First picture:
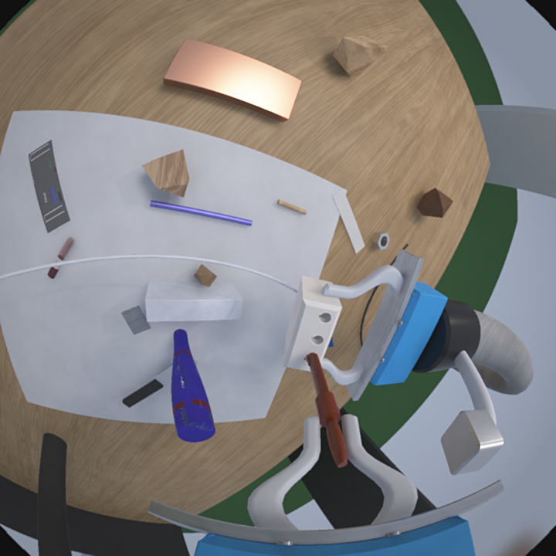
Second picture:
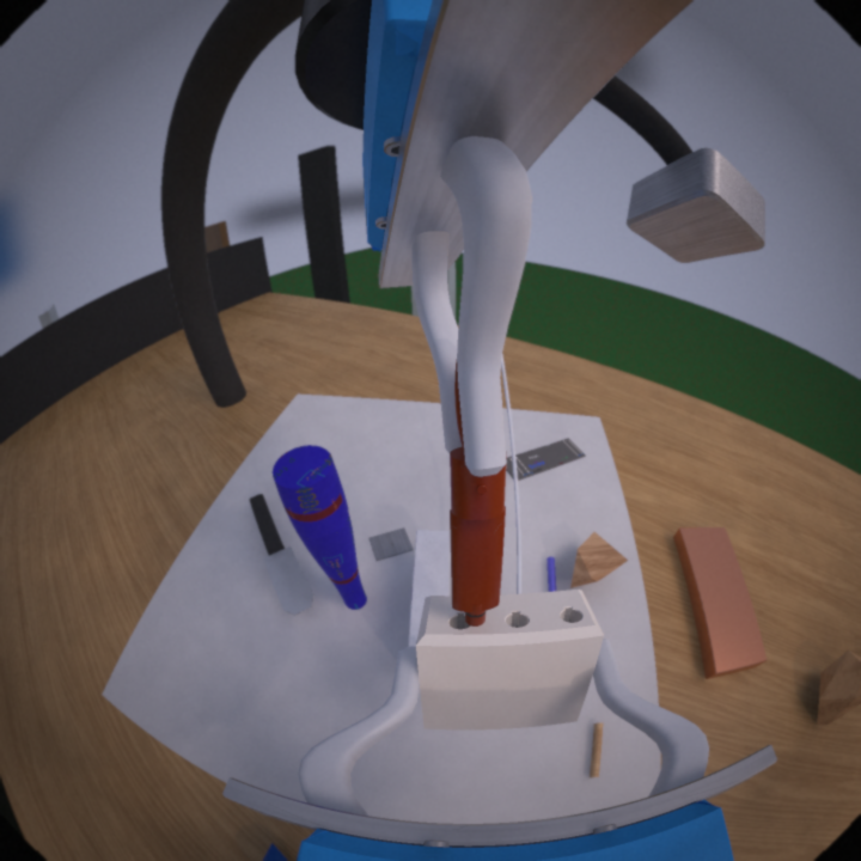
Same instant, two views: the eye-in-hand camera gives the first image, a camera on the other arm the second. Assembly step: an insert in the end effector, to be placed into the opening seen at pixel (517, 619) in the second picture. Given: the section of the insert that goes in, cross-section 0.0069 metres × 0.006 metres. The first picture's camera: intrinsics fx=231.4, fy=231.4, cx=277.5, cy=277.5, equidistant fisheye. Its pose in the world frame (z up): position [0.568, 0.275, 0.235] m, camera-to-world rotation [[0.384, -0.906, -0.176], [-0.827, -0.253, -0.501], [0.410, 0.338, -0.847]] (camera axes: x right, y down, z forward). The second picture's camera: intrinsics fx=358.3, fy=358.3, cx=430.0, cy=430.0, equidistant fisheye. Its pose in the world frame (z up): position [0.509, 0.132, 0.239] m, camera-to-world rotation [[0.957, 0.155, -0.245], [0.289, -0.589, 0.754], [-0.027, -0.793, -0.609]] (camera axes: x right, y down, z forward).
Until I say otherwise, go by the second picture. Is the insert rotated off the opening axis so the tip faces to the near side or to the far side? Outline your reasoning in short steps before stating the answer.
If it were straight, the insert would be seen about 51° from end-on
It's seen about 43° from end-on
Its back end leans 51 - 43 = 8° to the near side, so its tip points to the far side
So: Far side
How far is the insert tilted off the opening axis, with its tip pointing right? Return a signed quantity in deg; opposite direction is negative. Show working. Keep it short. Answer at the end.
Tip at (475, 619)
30 mm back along its center line: (477, 535)
If it were straight, that would be at (476, 526)
The difference has a component of 2.6 px right
At about 4.04 px/mm, that's 2.6 / 4.04 = 0.6 mm
Its back end leans asin(0.6 / 30) = 1° that way, so its tip points left
So: -1
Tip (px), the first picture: (312, 355)
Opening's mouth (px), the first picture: (317, 340)
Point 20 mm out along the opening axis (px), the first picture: (320, 360)
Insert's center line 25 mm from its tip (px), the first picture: (319, 383)
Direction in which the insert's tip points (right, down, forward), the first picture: [-0.06, -0.34, 0.94]
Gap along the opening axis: 0.5 mm
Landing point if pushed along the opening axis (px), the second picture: (475, 621)
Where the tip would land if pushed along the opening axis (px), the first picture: (312, 355)
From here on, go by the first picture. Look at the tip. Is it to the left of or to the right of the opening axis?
Left
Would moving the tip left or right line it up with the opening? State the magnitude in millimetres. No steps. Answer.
Right, 4.4 mm
